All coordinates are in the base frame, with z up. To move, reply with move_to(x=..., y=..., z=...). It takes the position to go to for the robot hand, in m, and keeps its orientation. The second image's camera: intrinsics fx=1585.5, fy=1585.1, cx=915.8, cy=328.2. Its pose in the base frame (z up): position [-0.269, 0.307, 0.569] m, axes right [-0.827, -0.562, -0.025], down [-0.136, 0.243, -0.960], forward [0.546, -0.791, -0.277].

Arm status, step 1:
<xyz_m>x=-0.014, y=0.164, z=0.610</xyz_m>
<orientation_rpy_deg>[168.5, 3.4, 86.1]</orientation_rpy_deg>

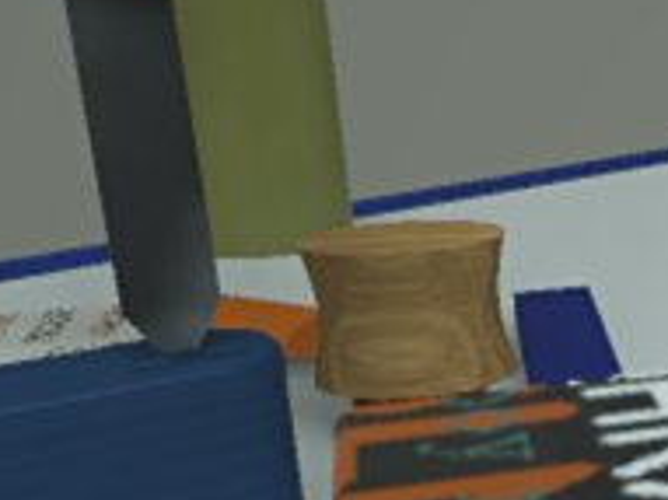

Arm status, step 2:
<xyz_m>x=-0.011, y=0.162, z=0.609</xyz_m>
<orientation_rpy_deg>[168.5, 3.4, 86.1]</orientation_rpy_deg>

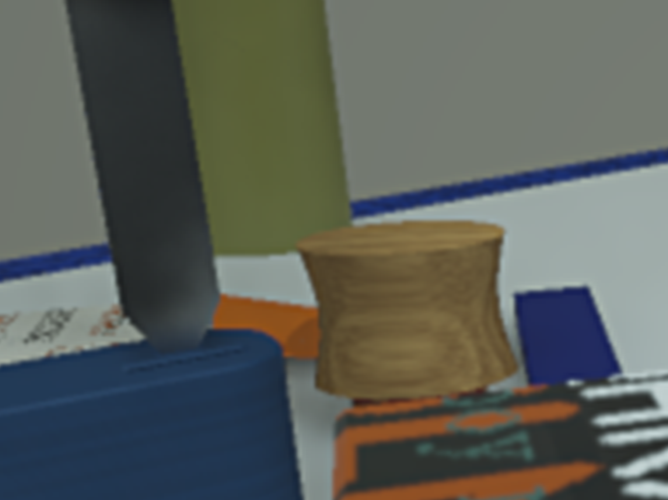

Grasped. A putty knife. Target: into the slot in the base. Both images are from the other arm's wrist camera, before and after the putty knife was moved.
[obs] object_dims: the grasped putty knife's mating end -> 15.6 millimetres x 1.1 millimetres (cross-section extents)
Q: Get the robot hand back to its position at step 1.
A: move_to(x=-0.014, y=0.164, z=0.610)
